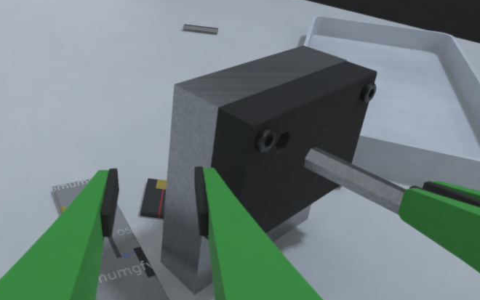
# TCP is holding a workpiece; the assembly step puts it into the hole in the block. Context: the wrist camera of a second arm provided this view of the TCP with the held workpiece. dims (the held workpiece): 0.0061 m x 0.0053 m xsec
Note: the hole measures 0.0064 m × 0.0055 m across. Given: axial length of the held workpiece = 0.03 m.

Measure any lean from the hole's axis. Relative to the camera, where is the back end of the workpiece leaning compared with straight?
Away from the camera

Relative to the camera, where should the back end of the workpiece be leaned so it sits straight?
Toward the camera

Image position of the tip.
(309, 156)

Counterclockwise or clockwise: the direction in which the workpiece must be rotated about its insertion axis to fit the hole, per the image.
counterclockwise

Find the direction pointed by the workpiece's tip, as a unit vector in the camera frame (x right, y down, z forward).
[-0.67, -0.35, 0.66]

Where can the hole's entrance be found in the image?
(283, 142)

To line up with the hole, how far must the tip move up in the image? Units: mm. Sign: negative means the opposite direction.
0

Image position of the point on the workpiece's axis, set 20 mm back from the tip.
(387, 194)

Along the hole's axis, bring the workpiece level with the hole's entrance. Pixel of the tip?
(283, 142)

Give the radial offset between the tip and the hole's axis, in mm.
0 mm
